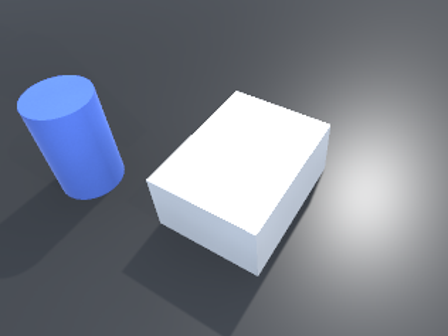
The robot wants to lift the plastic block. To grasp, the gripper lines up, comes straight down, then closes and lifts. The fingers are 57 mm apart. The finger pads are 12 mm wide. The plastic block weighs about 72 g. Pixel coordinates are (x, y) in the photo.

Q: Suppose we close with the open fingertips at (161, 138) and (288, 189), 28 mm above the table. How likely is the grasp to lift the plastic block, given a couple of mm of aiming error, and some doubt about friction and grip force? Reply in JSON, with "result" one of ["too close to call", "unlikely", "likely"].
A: {"result": "too close to call"}
